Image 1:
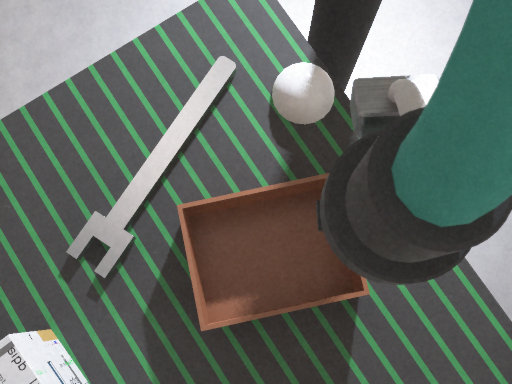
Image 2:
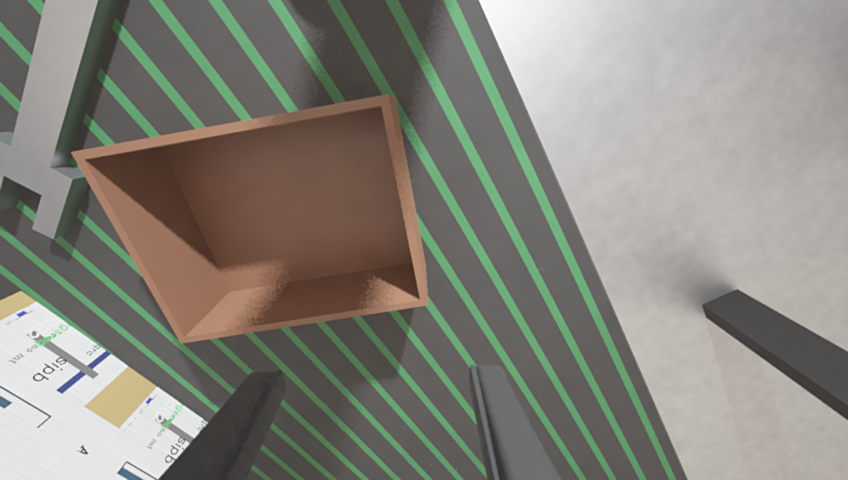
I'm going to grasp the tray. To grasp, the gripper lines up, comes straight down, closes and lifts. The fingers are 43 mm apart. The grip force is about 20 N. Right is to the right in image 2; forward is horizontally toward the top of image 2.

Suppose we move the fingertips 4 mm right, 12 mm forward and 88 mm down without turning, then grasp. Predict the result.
The fingers miss it, and close on air.
